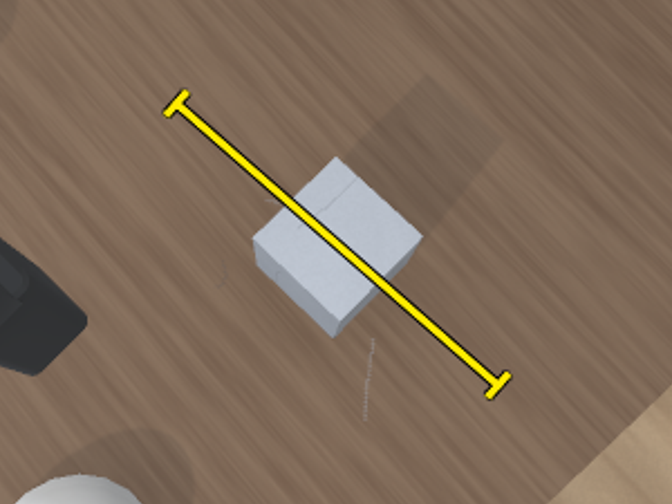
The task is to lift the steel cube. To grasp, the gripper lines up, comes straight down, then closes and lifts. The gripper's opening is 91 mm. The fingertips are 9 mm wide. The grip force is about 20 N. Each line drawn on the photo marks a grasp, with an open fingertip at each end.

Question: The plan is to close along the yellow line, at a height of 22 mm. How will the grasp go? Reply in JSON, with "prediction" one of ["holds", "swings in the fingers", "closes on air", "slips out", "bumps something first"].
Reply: {"prediction": "holds"}
